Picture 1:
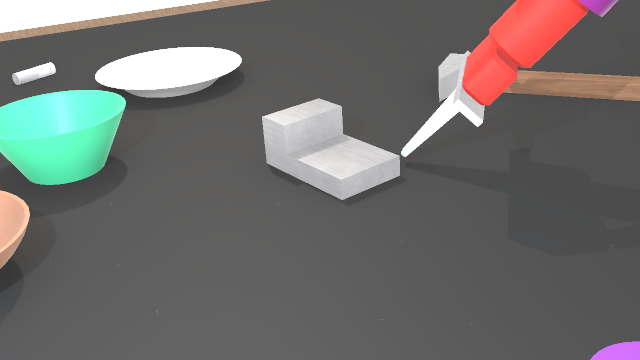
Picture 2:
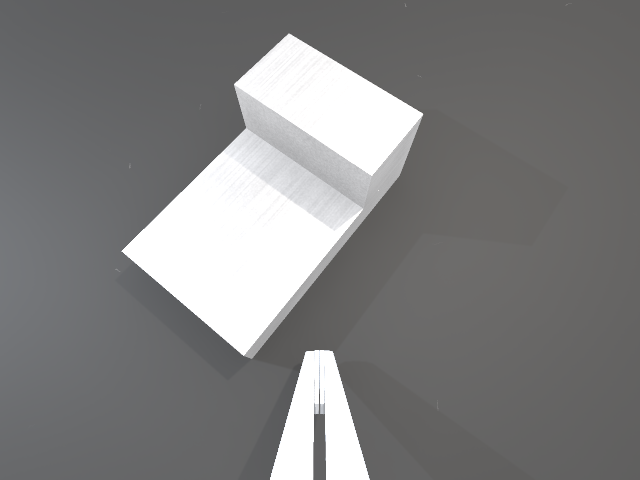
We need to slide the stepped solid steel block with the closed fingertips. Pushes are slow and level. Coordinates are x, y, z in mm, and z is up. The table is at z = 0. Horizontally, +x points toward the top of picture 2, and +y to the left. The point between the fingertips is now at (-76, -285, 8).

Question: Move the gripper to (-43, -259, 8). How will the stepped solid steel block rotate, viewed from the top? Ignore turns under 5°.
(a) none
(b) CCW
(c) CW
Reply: c

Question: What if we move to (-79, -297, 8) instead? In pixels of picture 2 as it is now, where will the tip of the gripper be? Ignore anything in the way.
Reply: (353, 363)

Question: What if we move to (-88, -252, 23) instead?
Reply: (210, 390)

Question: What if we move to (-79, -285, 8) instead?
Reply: (319, 362)

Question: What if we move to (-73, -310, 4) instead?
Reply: (385, 346)
